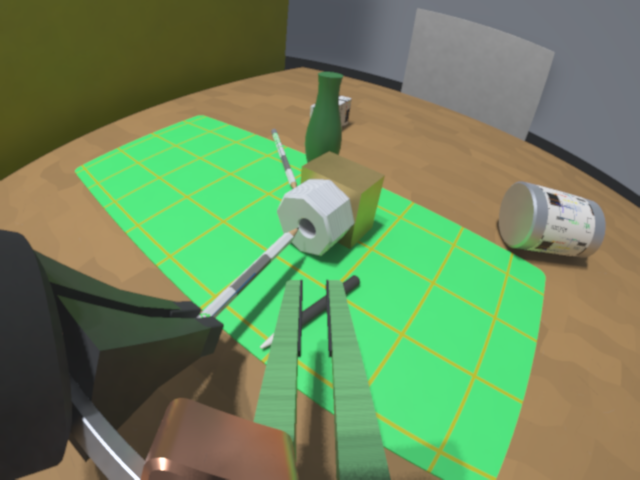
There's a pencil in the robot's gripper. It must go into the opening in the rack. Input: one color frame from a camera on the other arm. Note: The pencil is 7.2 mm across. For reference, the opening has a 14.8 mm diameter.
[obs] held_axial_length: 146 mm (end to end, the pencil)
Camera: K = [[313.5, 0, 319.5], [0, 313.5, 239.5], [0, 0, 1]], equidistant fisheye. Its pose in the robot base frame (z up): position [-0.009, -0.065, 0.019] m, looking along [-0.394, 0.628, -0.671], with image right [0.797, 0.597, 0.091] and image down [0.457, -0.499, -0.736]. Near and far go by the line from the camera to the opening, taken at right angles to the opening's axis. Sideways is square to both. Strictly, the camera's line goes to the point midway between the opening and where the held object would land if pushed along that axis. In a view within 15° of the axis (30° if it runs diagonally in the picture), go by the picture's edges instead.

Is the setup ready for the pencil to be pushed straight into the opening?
No. Tilt the pencil's tail end 5.2° up in the image and 4.9° away from the camera, pivoting on its leading end. Shift the pencil 3.4 mm down in the image. Then guide it straight in.
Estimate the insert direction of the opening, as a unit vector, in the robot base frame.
[0.00, 1.00, 0.00]
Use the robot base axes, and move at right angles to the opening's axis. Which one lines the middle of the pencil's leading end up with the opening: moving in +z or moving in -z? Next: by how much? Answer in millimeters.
1.9 mm -z
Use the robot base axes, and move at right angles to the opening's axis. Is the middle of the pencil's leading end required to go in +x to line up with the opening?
yes
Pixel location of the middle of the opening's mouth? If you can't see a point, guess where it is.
(306, 228)
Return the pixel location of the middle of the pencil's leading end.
(298, 227)
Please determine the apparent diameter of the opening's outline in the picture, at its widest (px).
21
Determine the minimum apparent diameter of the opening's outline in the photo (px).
13
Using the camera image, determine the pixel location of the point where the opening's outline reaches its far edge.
(301, 231)
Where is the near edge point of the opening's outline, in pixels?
(312, 224)
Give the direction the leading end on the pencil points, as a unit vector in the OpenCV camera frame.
[0.49, -0.54, 0.68]
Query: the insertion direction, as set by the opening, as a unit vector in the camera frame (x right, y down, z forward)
[0.60, -0.50, 0.63]
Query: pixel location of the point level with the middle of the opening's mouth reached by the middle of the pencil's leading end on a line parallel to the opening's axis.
(303, 224)
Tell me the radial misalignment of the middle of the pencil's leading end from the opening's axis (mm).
3.4
